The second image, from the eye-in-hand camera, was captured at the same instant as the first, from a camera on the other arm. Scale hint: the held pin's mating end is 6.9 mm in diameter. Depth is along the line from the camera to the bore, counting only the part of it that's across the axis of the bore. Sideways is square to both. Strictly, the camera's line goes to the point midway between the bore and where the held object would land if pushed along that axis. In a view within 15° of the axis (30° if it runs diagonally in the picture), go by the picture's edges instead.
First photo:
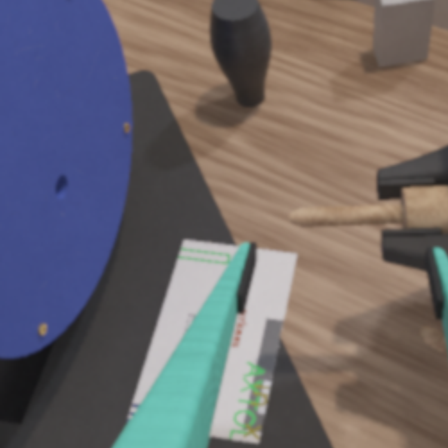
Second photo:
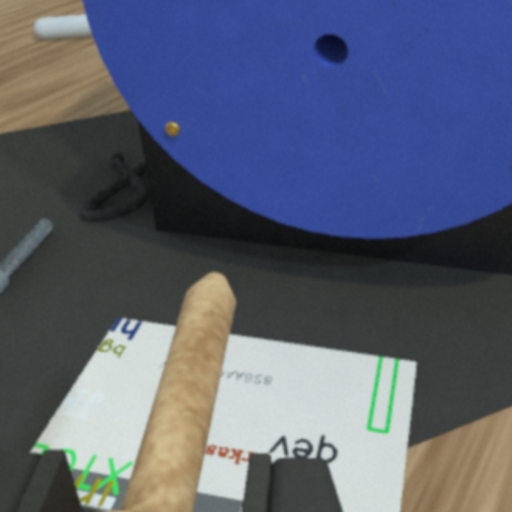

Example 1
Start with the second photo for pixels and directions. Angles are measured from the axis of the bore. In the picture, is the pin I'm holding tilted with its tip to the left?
Yes
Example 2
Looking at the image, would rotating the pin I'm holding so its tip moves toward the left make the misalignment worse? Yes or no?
Yes
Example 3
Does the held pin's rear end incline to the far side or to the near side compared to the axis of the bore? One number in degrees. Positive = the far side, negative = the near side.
-5
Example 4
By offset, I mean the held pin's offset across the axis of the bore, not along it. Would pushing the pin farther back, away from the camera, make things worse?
Yes
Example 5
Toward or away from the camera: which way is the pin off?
Away from the camera
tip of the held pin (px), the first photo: (289, 218)
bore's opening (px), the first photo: (61, 186)
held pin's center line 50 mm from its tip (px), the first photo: (434, 212)
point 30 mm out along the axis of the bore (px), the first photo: (141, 196)
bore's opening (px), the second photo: (330, 50)
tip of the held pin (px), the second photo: (215, 281)
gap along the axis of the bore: 83.1 mm
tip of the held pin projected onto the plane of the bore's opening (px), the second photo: (330, 59)
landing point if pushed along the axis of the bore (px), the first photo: (63, 190)
